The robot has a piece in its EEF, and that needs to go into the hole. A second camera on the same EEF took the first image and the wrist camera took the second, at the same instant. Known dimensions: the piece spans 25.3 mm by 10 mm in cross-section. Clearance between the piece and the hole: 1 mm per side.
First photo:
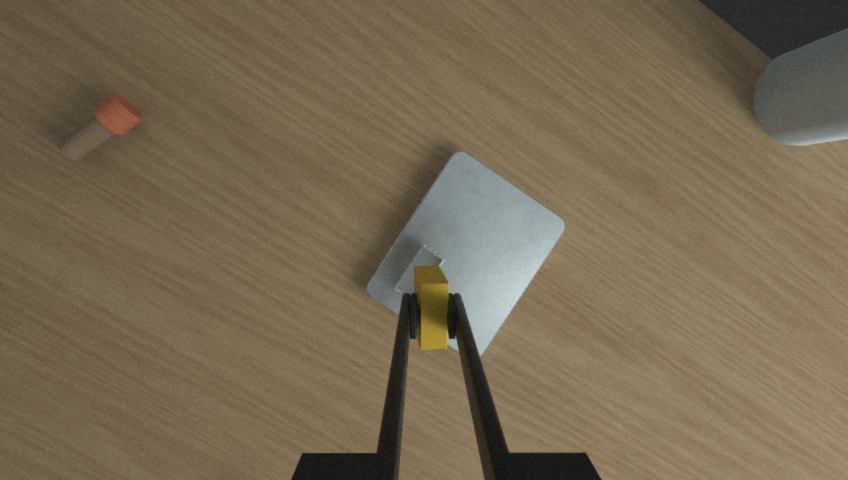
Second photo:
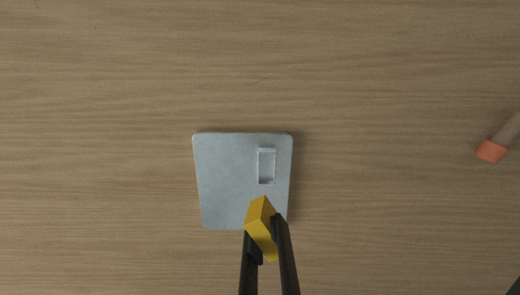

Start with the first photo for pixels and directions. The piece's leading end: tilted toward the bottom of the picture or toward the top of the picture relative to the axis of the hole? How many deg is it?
8° up
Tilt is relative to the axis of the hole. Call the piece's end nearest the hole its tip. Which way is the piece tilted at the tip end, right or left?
Left
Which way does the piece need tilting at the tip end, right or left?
Right
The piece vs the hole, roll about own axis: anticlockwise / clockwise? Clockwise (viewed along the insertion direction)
Anticlockwise
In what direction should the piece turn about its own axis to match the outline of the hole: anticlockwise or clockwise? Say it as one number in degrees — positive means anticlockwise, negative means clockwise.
-33
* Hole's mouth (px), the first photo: (419, 274)
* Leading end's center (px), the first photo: (426, 294)
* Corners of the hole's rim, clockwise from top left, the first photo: (423, 248), (442, 259), (414, 301), (396, 289)
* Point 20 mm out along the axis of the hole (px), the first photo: (421, 281)
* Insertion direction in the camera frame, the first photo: [-0.07, -0.08, 0.99]
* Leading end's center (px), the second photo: (269, 214)
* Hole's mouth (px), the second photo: (266, 169)
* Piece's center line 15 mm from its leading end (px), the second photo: (266, 231)
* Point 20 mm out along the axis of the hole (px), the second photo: (267, 184)
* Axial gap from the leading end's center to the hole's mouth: 50.2 mm
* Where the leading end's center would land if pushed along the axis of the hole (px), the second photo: (266, 169)
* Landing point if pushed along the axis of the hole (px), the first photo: (418, 274)
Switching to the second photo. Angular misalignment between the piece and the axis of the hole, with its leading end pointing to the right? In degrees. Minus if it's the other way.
7
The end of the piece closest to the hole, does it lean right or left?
It leans right.
